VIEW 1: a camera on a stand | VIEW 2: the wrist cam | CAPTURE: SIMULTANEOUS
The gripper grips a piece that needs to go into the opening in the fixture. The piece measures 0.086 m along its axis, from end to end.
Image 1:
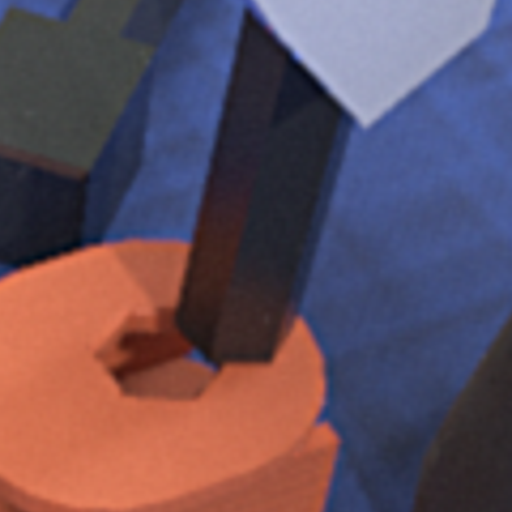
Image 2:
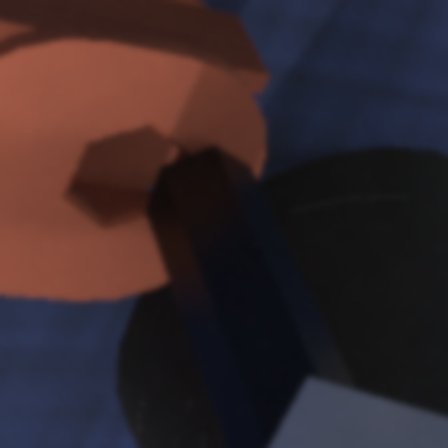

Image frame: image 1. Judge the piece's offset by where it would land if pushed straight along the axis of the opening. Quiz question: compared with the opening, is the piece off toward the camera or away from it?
Away from it

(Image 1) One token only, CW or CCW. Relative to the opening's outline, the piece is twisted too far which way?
CCW

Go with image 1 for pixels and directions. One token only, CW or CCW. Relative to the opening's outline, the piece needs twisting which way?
CW

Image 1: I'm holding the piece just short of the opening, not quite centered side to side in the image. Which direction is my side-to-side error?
Rightward.

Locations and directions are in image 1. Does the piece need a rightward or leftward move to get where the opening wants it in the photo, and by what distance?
Leftward, 7.9 mm

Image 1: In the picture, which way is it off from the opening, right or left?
right

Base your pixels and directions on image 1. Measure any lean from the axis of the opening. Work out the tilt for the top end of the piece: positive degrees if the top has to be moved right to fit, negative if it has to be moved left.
-3°

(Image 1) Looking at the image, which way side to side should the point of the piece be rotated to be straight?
Right

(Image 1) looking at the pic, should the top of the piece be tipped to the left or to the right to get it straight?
left
